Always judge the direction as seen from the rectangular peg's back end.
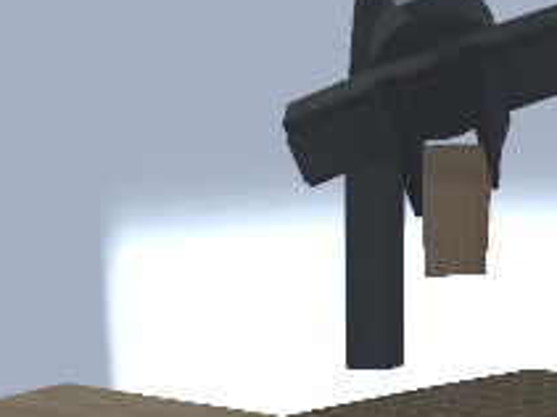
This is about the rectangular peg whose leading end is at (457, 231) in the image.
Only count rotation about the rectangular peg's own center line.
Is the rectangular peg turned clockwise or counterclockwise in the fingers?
counterclockwise

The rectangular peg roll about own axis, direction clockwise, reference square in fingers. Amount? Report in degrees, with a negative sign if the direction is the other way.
-21
